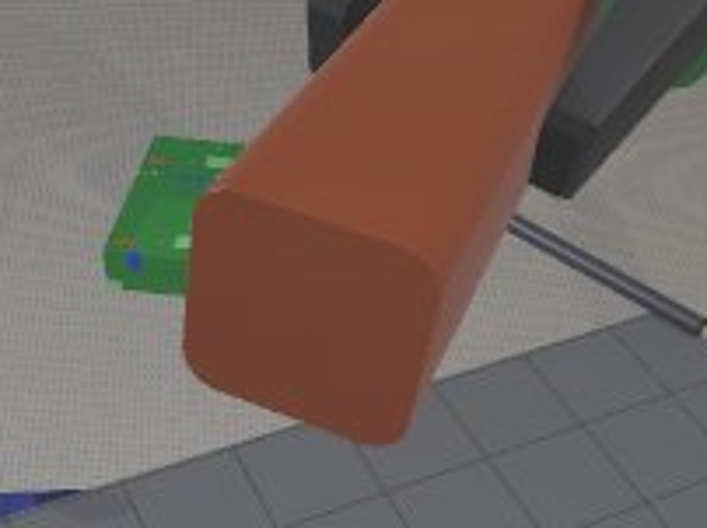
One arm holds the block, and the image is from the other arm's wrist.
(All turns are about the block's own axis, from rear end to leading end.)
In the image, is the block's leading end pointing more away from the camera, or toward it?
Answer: toward
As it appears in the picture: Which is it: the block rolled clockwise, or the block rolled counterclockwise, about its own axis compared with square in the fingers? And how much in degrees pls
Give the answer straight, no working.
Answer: counterclockwise, 7°
